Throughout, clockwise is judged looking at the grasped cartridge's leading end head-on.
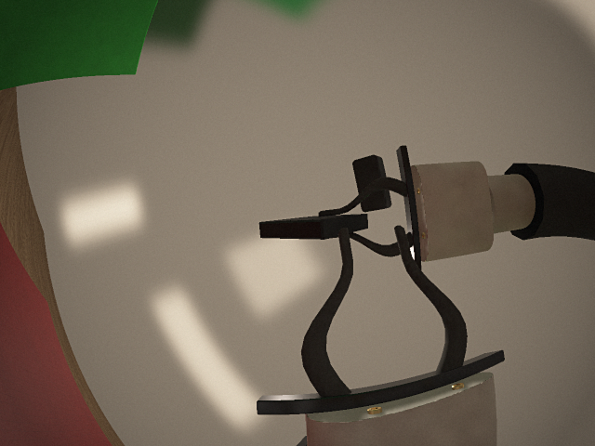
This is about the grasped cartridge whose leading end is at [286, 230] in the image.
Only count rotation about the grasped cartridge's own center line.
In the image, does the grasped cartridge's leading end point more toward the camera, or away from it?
toward
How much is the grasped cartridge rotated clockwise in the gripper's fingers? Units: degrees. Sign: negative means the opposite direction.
4
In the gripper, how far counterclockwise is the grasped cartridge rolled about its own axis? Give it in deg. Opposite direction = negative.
-4
